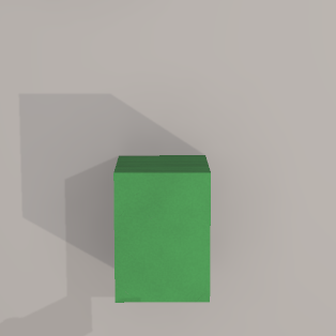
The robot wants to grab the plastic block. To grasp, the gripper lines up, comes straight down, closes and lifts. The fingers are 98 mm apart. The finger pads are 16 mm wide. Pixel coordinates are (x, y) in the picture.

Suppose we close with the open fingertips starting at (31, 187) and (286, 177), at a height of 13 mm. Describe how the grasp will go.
It's held firmly, and lifts cleanly.
